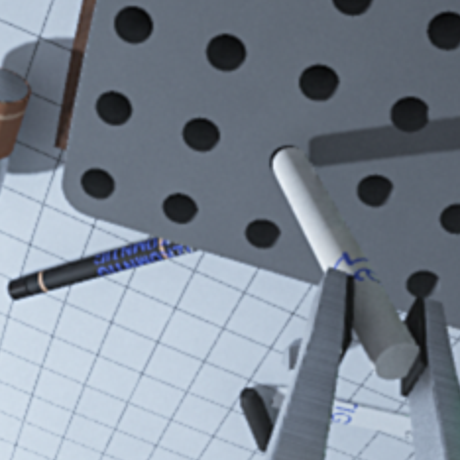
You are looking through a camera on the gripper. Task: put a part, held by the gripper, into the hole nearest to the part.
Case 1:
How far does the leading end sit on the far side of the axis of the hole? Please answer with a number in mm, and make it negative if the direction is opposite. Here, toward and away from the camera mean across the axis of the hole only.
-2.2
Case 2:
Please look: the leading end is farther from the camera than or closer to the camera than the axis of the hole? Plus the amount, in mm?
2.2 mm closer
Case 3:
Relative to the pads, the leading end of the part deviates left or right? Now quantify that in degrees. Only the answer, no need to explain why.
19° left
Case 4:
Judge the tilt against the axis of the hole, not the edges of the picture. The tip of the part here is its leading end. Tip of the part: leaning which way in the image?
Left
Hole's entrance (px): (289, 162)
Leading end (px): (289, 161)
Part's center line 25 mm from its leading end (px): (313, 206)
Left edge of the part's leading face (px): (274, 160)
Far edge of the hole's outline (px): (285, 179)
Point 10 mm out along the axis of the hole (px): (285, 179)
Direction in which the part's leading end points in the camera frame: [-0.32, -0.61, 0.72]
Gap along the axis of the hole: 3.2 mm
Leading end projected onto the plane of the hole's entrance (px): (290, 156)
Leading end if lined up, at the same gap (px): (288, 168)
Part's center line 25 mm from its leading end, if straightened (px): (280, 207)
